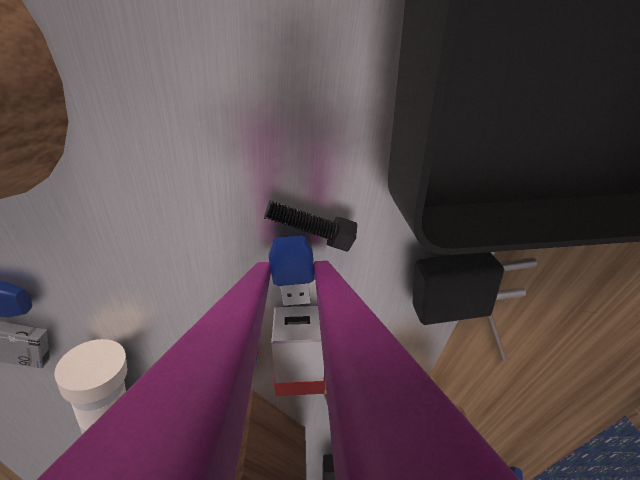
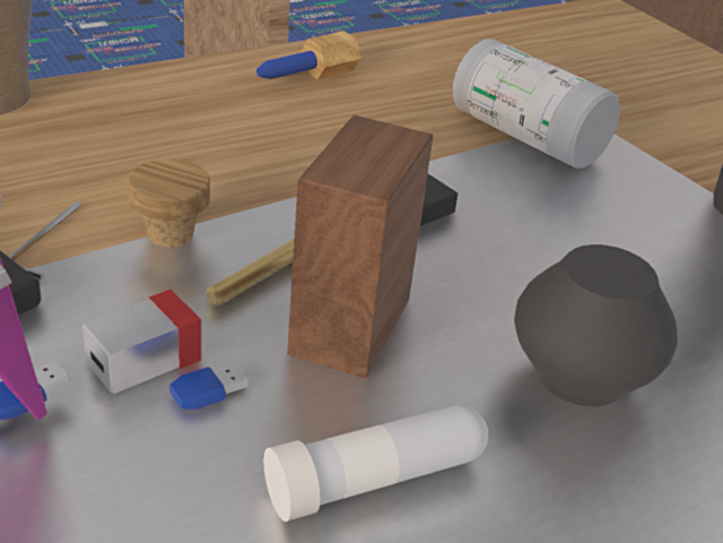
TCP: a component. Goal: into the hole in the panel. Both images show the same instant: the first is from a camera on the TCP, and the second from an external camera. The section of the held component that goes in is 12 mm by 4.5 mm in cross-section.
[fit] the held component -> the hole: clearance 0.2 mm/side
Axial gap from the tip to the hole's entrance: 15.7 mm
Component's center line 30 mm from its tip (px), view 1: (289,242)
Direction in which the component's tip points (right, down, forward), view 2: [0.73, -0.44, 0.53]
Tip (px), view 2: (61,370)
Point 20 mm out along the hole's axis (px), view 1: (296,290)
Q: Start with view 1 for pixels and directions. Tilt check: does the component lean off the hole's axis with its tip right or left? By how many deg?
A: Right, 4.4°
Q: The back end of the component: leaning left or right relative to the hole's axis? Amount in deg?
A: Left, 4.4°
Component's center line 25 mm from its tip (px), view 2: (7,400)
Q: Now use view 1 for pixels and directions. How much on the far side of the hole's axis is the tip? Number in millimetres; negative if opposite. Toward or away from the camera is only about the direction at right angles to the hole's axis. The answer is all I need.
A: -2.9
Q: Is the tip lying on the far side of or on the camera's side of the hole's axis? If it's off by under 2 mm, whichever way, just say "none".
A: Camera's side
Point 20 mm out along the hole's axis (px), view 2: (53,379)
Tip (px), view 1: (296,301)
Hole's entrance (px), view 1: (297,320)
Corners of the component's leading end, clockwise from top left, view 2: (53,358), (68,373), (70,381), (55,366)
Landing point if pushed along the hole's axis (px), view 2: (96,356)
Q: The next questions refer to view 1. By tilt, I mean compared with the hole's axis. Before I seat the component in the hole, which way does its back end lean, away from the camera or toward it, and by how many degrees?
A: Away from the camera, by 6.8 degrees.
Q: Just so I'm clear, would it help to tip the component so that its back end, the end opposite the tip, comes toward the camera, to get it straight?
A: Yes
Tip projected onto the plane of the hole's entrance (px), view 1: (297,325)
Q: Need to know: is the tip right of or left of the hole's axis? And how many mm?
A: Right, 0.1 mm
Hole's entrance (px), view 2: (97,362)
